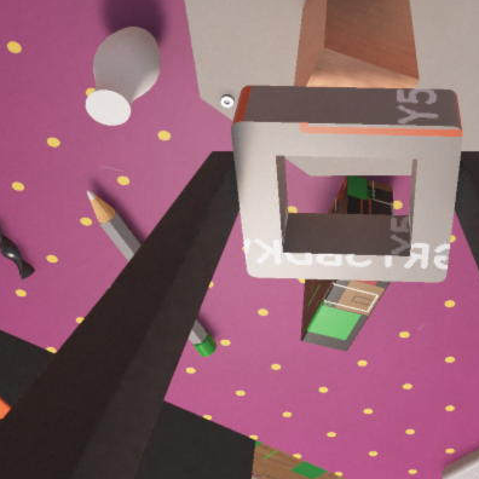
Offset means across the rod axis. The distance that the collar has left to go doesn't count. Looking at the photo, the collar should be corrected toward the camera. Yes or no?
Yes
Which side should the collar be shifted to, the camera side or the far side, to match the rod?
The camera side, 0.8 mm.
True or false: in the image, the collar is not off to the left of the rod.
False
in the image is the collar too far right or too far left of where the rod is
too far left
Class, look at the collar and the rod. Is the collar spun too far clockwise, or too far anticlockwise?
anticlockwise
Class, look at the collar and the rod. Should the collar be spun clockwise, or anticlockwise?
clockwise
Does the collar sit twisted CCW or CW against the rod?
It sits twisted 22° CCW.
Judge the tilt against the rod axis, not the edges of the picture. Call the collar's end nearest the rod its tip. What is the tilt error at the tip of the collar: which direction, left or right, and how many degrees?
Right, 2°
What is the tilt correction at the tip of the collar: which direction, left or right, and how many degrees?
Left, 2°
